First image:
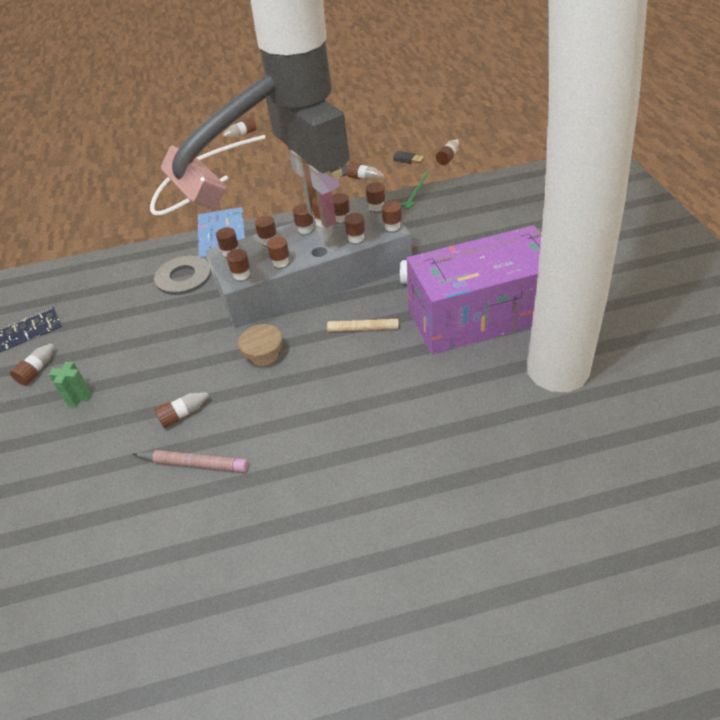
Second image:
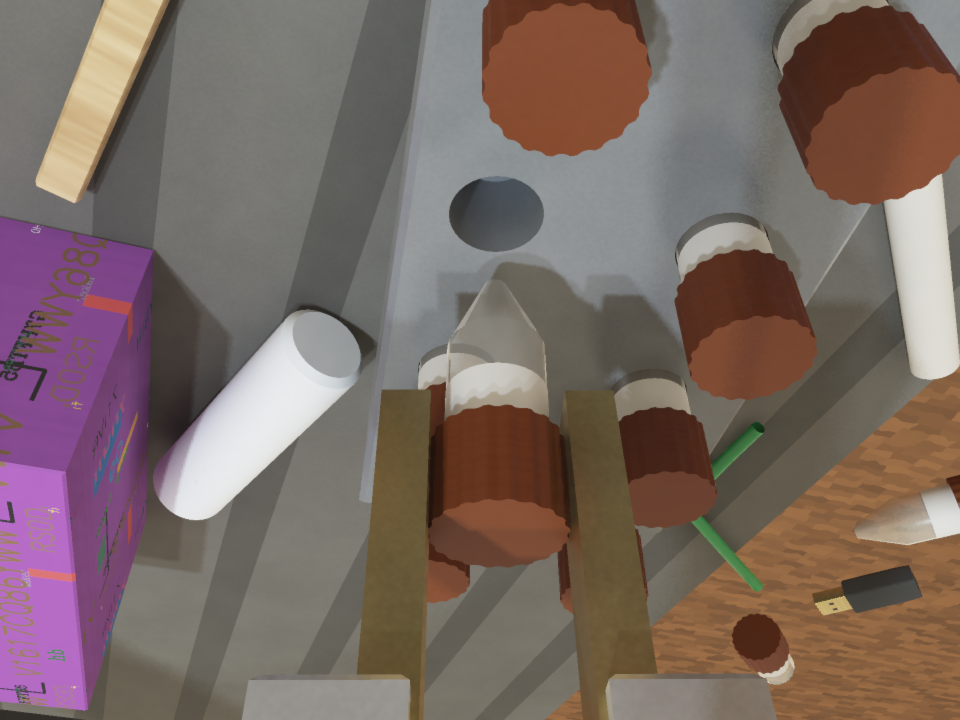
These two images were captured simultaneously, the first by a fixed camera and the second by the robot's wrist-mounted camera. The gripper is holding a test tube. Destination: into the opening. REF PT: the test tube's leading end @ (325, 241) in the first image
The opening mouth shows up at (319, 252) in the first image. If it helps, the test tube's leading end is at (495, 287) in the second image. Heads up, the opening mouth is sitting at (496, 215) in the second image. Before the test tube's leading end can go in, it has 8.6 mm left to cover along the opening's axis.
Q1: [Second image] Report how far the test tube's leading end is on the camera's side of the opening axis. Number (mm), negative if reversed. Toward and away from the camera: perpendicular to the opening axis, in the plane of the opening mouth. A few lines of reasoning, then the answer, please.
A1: The second image: tip at (495, 287), opening at (496, 215)
The first image: tip at (325, 241), opening at (319, 252)
Let g be the gap along the axis, d the offset away from the second image's camera, and s the offset to the right in the second image
s ≈ -0.3 mm
In the second image it looks 12.1 mm out along the axis: 0.62 g + 0.79 d = 12.1
In the first image it looks 7.9 mm across the axis (right is positive): 0.89 d - 0.45 s = 7.9
Solving: g = 8.4 mm, d = 8.7 mm
So: -8.7

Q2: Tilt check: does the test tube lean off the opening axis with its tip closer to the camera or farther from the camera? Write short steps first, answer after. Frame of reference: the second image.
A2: Tip at (495, 287)
30 mm back along its center line: (497, 432)
If it were straight, that would be at (496, 426)
The difference has a component of 6.3 px farther from the camera
At about 4.14 px/mm, that's 6.3 / 4.14 = 1.5 mm
Its tail end leans asin(1.5 / 30) = 3° that way, so its tip points closer to the camera
So: closer
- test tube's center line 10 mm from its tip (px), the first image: (325, 233)
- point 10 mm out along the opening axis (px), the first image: (318, 243)
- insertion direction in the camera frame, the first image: [0.07, 0.68, 0.73]
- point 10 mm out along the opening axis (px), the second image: (496, 254)
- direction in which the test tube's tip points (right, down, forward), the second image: [0.00, -0.77, 0.63]
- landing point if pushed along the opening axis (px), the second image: (494, 254)
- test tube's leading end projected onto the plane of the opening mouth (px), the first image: (326, 248)
